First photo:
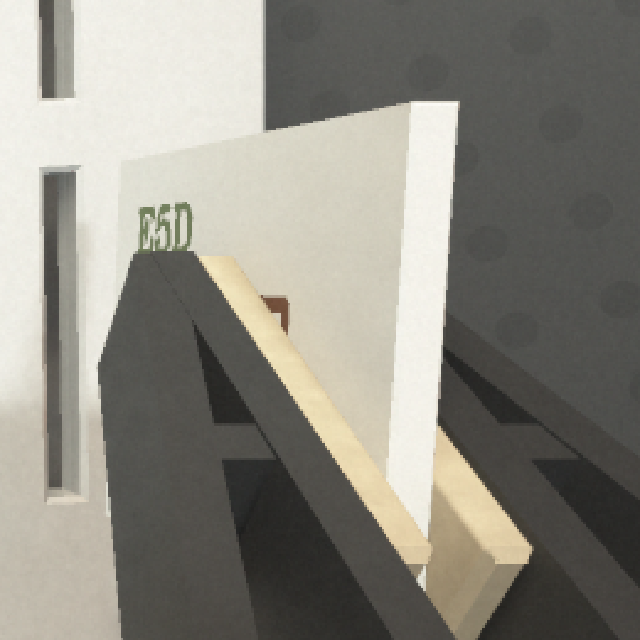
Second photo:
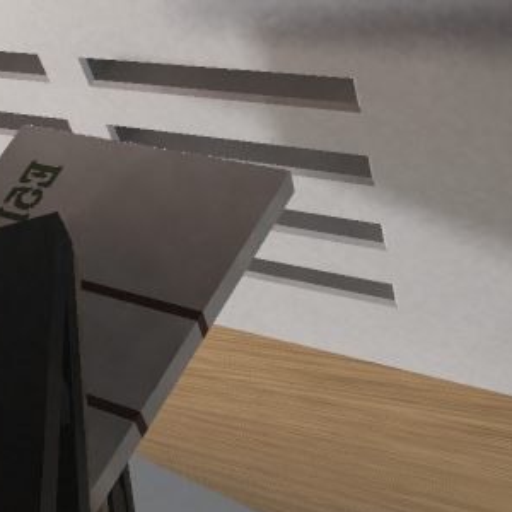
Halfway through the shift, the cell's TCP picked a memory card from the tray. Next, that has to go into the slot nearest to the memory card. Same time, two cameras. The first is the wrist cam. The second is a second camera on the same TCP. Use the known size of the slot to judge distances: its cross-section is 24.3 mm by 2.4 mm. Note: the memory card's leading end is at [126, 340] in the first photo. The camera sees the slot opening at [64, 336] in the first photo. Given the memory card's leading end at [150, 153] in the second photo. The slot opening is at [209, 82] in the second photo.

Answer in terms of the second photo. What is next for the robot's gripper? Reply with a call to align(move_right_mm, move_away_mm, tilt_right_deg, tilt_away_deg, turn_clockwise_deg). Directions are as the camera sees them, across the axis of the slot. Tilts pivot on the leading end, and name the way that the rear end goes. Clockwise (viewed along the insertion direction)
align(0.7, 0.7, 0, 0, -3)
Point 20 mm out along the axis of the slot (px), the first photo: [185, 350]
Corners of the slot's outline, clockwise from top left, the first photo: [44, 172], [77, 171], [82, 496], [50, 498]
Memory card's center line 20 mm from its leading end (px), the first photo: [279, 358]
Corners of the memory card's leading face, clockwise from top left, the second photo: [24, 122], [291, 168], [295, 189], [32, 141]
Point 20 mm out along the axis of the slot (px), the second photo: [83, 269]
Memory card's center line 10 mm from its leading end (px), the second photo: [85, 249]
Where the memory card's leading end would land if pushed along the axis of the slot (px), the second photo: [205, 72]
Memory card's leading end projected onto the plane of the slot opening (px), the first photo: [77, 335]
